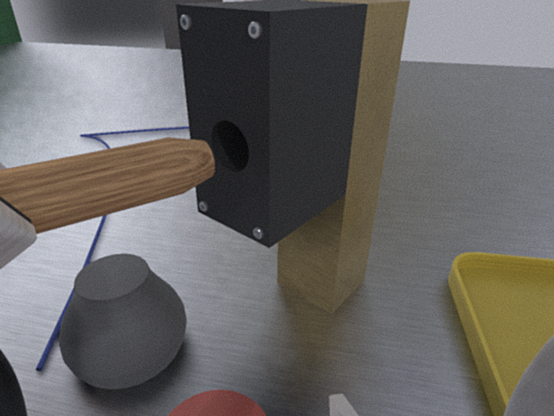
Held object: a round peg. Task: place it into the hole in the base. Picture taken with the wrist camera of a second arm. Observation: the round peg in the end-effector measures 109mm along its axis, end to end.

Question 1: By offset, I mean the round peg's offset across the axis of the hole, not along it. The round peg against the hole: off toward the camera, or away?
toward the camera
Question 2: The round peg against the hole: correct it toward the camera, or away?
away
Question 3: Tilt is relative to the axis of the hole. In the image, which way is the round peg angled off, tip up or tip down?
Tip down
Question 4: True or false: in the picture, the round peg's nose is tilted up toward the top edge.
False
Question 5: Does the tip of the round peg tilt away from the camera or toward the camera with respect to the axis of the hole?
Toward
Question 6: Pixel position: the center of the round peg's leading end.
(206, 158)
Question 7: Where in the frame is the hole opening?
(229, 146)
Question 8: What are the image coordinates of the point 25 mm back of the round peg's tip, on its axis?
(136, 175)
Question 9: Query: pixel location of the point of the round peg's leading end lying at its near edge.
(213, 155)
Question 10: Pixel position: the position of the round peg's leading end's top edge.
(201, 140)
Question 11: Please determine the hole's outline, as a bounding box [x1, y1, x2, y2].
[211, 120, 248, 171]
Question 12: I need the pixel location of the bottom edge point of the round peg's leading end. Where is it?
(211, 176)
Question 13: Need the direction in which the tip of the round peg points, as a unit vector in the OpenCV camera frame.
[0.82, -0.28, 0.50]
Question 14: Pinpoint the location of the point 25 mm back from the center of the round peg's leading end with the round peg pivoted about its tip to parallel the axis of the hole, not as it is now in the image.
(146, 182)
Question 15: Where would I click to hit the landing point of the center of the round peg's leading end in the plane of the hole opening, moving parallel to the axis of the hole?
(234, 147)
